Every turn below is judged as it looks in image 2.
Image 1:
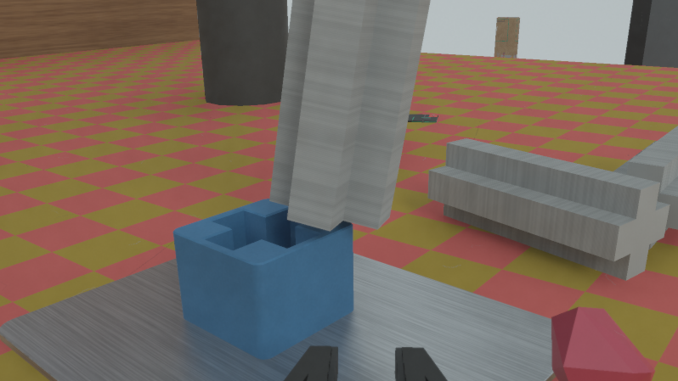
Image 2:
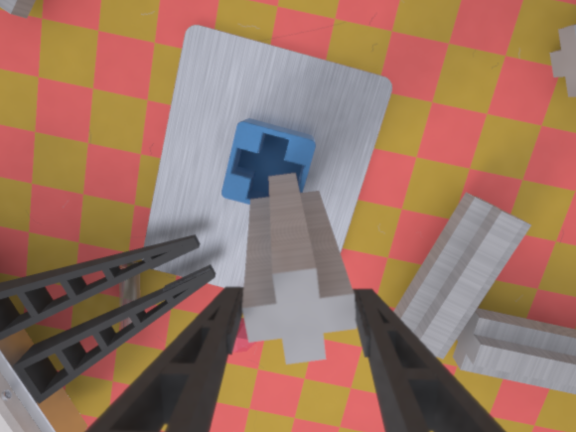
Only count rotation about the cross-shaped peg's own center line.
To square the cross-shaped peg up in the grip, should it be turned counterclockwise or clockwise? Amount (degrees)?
clockwise, 7°
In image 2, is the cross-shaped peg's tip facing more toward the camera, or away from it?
away
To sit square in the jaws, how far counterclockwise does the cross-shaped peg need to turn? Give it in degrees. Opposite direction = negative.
-7
